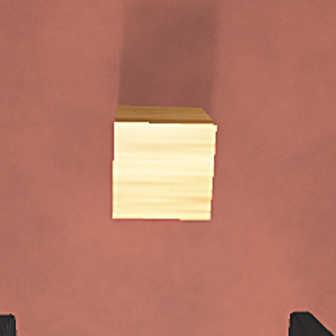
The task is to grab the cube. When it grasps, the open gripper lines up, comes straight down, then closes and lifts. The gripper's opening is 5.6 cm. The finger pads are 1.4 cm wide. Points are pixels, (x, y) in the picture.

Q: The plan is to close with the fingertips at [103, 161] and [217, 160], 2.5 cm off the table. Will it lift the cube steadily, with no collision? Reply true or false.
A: true
